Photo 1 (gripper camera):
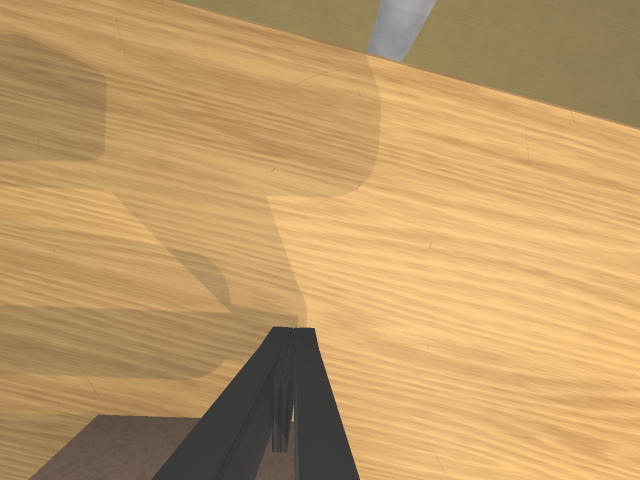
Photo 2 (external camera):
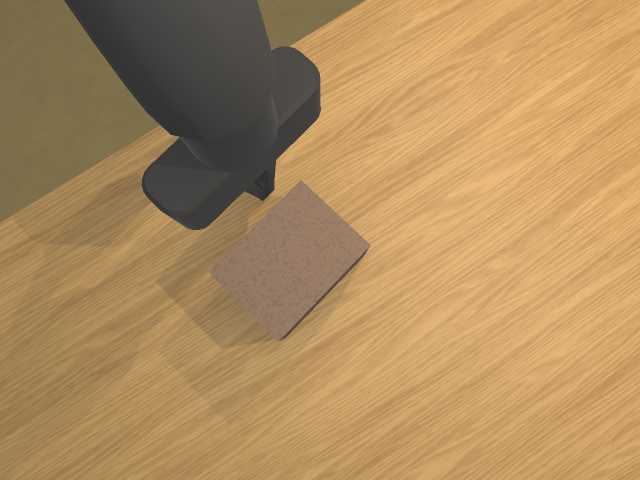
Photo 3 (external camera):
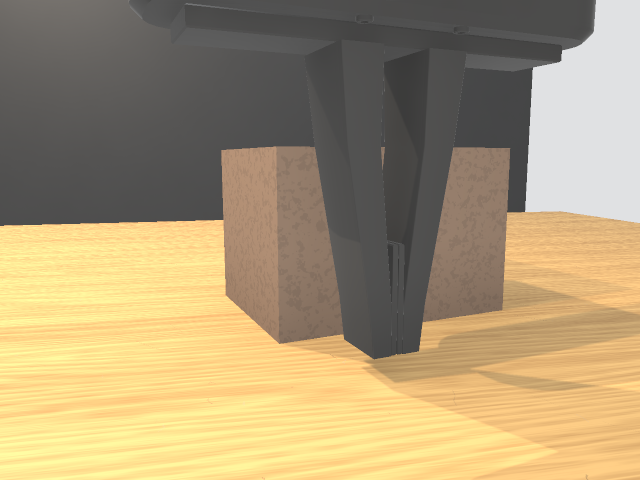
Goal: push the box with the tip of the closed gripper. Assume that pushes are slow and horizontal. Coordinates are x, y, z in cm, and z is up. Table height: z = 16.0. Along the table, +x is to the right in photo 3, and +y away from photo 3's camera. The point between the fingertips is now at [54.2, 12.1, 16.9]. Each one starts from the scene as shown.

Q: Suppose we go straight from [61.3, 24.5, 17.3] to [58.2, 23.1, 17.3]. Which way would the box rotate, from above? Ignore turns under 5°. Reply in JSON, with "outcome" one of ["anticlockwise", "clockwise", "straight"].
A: {"outcome": "straight"}

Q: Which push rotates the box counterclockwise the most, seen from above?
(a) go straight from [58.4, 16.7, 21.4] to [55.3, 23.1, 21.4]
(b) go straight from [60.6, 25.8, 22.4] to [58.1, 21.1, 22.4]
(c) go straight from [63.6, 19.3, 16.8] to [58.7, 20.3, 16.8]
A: (a)

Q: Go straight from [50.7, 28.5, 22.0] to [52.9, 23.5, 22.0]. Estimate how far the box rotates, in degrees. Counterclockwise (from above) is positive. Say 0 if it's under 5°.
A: 0

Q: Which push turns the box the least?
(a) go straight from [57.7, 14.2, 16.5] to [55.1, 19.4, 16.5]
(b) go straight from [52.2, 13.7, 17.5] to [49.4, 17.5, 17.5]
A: (a)

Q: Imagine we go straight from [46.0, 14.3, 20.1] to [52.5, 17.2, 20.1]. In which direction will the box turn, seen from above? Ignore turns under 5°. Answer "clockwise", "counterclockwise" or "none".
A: counterclockwise

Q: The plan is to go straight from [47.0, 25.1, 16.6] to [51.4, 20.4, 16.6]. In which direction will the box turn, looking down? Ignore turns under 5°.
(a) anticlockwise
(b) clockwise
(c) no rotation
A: a

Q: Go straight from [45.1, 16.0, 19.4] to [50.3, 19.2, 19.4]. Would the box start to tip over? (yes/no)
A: no

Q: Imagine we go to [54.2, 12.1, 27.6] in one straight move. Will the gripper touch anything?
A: No.

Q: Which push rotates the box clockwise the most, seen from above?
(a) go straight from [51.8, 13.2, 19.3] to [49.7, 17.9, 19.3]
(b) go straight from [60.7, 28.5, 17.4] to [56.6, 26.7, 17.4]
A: (a)

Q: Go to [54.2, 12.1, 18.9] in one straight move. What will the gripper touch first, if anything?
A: Nothing
